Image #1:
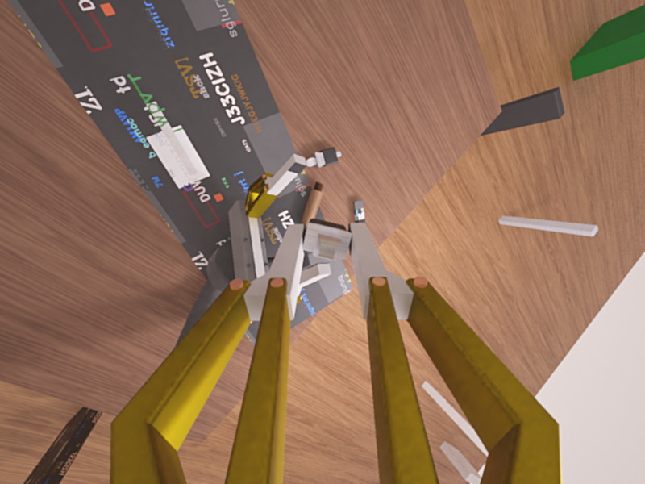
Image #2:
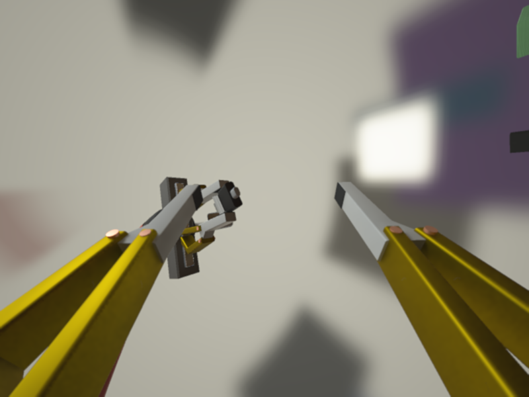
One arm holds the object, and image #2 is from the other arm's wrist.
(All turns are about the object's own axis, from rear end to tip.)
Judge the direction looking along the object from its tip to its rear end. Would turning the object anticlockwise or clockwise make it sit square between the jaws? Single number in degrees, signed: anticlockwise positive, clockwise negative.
-14
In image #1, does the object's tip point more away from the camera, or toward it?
Away
